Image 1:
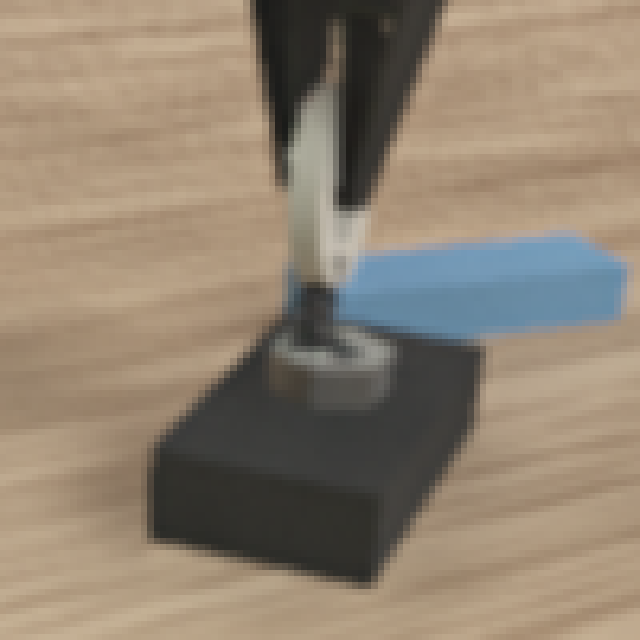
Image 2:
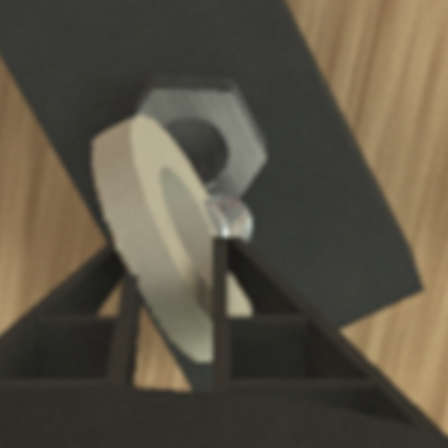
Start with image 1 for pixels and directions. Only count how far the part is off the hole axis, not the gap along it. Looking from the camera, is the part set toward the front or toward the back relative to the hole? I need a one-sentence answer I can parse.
It is set toward the front.
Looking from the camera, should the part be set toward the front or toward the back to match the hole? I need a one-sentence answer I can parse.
It should be set toward the back.
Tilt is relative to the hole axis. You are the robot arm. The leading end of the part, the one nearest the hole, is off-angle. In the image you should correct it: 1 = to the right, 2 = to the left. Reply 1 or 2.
1
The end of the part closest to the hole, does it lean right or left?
It leans left.
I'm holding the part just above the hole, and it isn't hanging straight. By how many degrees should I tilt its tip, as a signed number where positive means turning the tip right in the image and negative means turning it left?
2°
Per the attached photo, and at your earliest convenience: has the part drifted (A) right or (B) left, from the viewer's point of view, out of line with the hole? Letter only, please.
B
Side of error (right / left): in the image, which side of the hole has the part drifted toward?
Left
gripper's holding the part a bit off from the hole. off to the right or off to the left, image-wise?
to the left
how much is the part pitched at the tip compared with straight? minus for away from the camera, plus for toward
+21°
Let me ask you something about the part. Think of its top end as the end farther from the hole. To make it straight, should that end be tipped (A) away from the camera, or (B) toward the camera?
B
